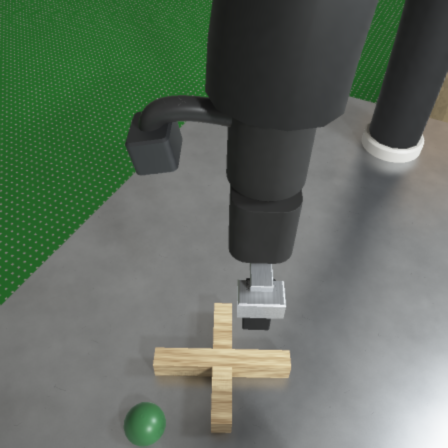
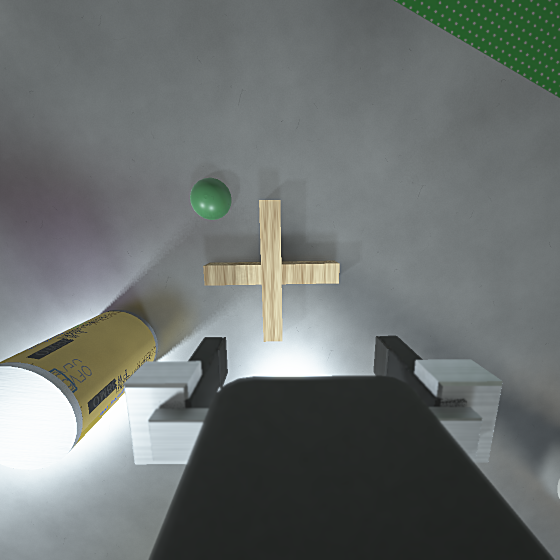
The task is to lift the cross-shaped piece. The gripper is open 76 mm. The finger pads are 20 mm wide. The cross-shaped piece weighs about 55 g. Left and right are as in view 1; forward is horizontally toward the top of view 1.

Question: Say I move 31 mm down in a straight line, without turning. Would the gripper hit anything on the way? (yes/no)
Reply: no
